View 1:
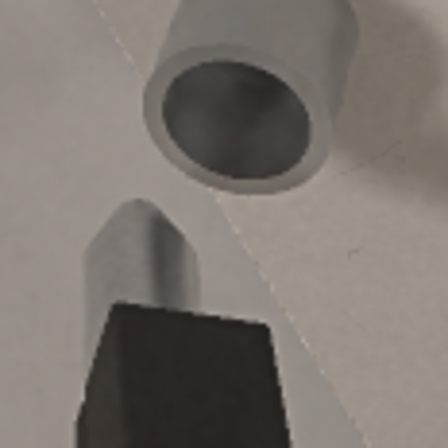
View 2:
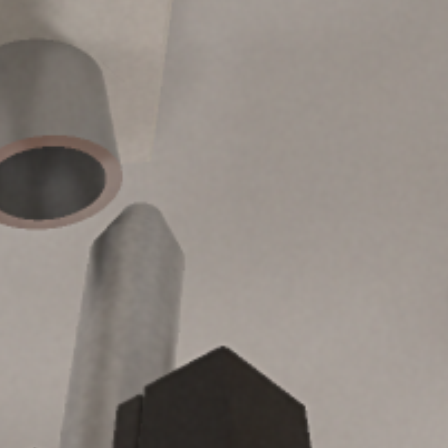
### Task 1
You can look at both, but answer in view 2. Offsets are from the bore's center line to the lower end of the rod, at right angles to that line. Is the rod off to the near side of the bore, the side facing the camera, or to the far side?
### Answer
near

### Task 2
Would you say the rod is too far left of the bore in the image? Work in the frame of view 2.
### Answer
No

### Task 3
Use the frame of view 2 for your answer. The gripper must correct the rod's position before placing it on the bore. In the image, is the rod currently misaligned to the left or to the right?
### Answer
To the right

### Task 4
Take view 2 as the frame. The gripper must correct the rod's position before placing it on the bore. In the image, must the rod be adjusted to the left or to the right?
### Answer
To the left

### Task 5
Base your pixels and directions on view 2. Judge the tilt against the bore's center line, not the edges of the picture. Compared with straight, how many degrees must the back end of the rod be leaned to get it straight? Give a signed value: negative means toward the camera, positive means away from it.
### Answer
+8.2°

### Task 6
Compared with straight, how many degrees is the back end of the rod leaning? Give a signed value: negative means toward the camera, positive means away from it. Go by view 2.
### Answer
-8.2°

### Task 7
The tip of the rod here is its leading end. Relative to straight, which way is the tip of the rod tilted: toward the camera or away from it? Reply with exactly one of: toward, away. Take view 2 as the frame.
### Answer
away

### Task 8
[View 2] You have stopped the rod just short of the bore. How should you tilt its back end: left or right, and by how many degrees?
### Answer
Right, 13.6°
